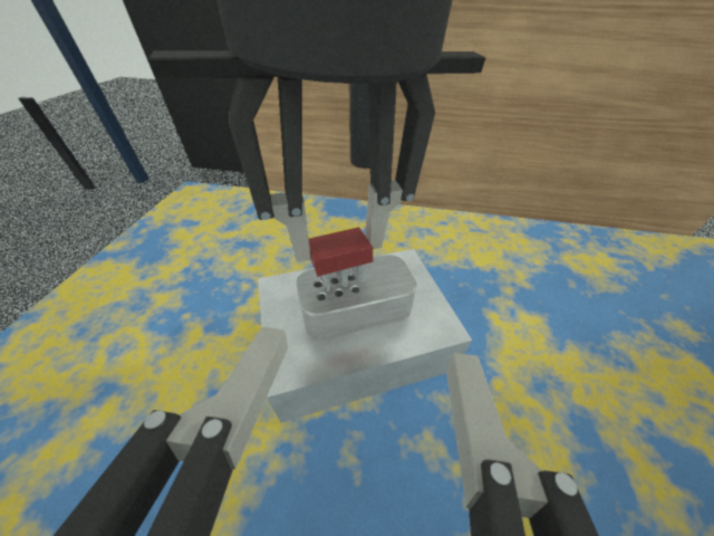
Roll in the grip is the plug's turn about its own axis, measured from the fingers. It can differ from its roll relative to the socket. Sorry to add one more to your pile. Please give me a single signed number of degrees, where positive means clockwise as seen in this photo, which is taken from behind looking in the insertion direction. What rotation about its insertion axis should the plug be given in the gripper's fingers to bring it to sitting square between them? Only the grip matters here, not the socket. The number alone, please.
3

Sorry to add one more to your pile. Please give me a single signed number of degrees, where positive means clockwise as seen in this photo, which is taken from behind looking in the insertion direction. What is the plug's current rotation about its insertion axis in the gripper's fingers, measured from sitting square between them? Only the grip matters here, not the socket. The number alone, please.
-3

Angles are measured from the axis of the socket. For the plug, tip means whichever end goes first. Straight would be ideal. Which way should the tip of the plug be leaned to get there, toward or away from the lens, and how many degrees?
Away from the lens, 4°

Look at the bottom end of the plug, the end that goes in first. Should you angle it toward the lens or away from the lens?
away

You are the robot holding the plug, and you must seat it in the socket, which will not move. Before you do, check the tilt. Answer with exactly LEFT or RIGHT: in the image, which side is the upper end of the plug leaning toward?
LEFT

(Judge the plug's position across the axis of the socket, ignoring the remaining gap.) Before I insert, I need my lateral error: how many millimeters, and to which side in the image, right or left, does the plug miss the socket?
4.2 mm, right

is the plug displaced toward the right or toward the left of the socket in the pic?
toward the right

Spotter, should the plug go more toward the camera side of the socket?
Yes

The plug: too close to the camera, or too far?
Too far

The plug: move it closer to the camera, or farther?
Closer

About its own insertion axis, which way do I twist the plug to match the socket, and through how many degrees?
Clockwise, through 4 degrees.

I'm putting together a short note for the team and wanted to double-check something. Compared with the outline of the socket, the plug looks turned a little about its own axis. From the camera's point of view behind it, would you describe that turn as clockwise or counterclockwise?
Counterclockwise

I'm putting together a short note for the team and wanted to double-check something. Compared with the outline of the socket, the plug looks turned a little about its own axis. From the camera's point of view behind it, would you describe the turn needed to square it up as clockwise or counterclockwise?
Clockwise
